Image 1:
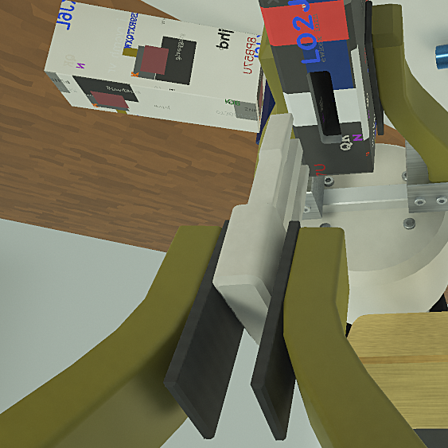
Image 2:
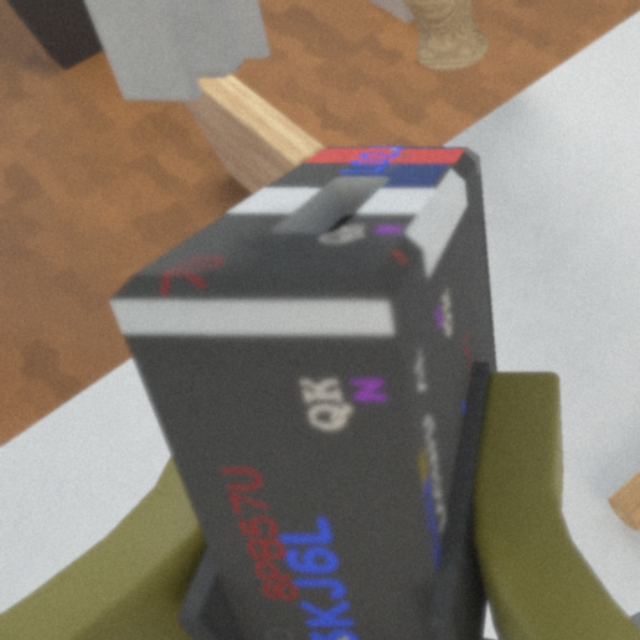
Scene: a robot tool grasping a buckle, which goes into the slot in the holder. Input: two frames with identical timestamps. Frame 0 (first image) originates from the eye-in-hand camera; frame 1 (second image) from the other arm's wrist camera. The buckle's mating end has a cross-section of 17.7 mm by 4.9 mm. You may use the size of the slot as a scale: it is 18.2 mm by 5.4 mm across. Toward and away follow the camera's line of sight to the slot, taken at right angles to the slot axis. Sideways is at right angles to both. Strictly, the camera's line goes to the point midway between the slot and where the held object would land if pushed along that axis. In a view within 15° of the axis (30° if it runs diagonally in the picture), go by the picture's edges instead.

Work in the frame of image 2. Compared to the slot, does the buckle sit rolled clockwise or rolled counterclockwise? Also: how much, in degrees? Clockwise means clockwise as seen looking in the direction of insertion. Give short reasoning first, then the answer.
Across its tip, its midline runs from [173, 74] to [237, 74]
Matched to the slot, that would run from [173, 74] to [236, 74]
So it's rolled about 1° counterclockwise
Answer: Counterclockwise, 1 degree
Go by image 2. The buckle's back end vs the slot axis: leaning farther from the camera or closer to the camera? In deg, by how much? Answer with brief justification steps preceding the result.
If it were straight, the buckle would be seen about 84° from end-on
It's seen about 80° from end-on
Its back end leans 84 - 80 = 4° closer to the camera, so its tip points farther from the camera
Answer: Closer, 4 degrees
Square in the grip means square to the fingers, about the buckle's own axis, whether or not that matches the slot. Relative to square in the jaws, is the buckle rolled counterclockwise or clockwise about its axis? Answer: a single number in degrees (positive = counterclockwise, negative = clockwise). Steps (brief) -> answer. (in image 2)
Across its tip, its midline runs from [173, 74] to [237, 74]
Square in the fingers, that would run from [175, 73] to [235, 75]
So it's rolled about 6° counterclockwise
Answer: 6
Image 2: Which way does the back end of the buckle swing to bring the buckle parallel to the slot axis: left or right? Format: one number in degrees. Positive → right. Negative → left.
2
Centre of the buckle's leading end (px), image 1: [291, 144]
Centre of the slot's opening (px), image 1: [325, 109]
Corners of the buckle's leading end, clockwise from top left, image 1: [269, 115], [291, 112], [309, 170], [290, 172]
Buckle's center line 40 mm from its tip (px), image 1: [262, 286]
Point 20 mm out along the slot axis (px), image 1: [315, 157]
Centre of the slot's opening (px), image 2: [336, 201]
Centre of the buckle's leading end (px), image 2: [205, 74]
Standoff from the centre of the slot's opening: 10.2 mm
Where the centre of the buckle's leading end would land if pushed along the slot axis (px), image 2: [241, 208]
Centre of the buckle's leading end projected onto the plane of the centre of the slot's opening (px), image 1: [297, 121]
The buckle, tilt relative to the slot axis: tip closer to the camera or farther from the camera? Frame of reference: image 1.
Closer
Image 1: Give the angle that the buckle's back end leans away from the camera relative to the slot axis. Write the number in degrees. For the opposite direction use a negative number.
5
